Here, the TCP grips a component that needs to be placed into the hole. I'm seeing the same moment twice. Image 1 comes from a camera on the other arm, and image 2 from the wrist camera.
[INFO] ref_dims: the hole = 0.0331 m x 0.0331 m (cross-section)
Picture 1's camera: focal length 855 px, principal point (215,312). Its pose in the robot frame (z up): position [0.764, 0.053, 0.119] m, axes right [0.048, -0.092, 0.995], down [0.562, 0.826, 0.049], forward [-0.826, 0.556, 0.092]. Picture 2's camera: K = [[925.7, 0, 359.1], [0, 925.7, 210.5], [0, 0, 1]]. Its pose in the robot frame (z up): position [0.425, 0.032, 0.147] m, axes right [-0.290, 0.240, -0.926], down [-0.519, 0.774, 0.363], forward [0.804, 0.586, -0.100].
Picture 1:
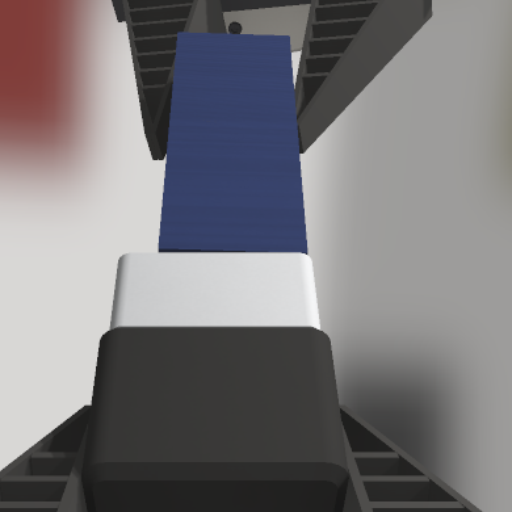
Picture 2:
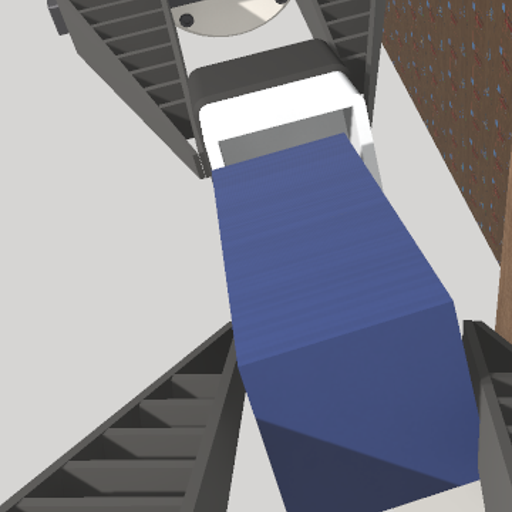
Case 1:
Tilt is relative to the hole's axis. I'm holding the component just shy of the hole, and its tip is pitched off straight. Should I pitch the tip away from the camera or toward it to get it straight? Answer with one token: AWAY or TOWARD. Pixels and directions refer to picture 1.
TOWARD
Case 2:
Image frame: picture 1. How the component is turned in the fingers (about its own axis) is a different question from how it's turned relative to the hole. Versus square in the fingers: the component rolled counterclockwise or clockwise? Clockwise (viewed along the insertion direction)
Counterclockwise
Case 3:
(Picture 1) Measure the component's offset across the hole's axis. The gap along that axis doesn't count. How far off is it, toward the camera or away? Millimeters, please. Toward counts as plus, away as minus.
-2.5 mm
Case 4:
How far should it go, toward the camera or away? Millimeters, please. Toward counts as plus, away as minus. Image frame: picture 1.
+2.5 mm
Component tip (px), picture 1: (230,302)
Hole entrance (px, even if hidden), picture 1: (215,322)
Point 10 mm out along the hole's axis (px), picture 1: (215,291)
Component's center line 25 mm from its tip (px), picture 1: (230,228)
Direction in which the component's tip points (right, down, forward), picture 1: [-0.02, 0.73, -0.68]
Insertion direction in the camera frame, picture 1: [0.00, 0.69, -0.72]
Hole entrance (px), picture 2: (301,186)
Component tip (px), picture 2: (295,212)
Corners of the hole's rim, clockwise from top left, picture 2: (217,141), (353,105), (378,227), (252,262)
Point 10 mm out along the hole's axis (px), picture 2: (308,201)
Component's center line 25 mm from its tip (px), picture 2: (310,253)
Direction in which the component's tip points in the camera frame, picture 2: [-0.19, -0.34, 0.92]
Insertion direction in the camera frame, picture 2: [-0.21, -0.39, 0.90]
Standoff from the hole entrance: 8.9 mm
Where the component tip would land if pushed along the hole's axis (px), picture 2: (290,198)
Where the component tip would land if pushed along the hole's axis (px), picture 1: (230,330)
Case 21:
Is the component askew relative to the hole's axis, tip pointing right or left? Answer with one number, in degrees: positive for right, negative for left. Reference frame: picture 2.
1
